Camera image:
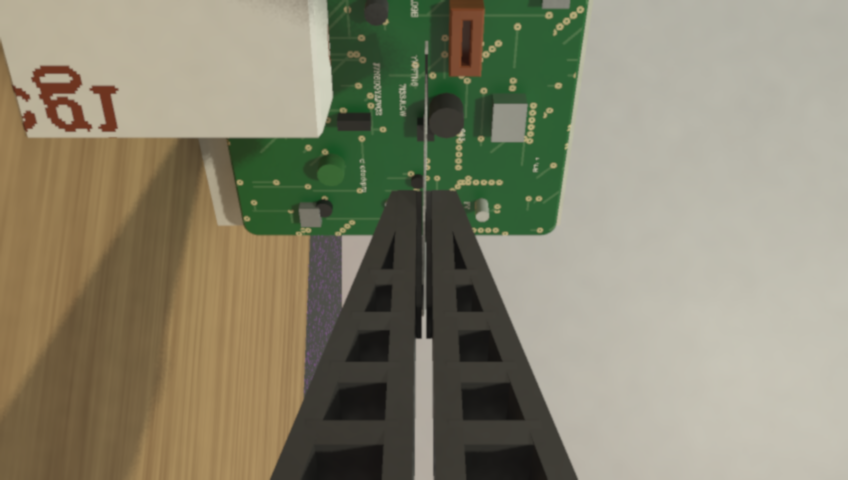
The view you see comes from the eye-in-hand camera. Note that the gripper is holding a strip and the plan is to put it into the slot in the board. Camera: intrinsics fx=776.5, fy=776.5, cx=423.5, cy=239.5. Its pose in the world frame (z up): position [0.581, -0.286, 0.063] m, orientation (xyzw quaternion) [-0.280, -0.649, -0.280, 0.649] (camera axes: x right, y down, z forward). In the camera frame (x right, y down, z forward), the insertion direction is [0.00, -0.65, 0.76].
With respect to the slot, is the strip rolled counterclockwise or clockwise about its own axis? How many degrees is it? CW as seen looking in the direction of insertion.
0°
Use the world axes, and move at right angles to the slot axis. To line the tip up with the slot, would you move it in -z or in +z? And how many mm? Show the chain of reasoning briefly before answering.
Move right ≈ 8.1 mm, along [-0.01, -0.06, 1.00]
Move away from the camera ≈ 0.5 mm, along [0.10, 0.99, 0.06]
z: 8.1 × 1.0 + 0.5 × 0.06 = 8.1 mm
Answer: +z, 8.1 mm
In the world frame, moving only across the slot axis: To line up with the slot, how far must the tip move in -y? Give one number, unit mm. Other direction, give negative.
0.0
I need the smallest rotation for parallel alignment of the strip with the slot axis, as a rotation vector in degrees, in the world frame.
[0, -1, -12]
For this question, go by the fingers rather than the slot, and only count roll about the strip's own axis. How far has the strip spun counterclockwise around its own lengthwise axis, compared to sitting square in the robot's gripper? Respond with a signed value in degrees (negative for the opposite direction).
0
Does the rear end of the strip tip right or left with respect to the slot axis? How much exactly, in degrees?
left, 1°
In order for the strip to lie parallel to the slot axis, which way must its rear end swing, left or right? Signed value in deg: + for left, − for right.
-1
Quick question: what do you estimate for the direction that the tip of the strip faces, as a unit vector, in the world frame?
[-1.00, -0.10, 0.01]
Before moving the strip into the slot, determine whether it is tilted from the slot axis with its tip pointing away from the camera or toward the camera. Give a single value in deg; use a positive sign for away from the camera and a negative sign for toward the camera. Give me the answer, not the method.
-11
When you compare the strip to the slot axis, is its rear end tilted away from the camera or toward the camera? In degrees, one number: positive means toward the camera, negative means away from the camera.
-11
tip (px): [426, 59]
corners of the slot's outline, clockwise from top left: [462, 21], [471, 21], [469, 66], [460, 66]
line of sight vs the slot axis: 27°
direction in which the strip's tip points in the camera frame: [0.01, -0.79, 0.61]
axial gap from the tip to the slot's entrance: 6.3 mm
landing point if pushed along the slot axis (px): [426, 44]
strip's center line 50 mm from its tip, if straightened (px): [427, 216]
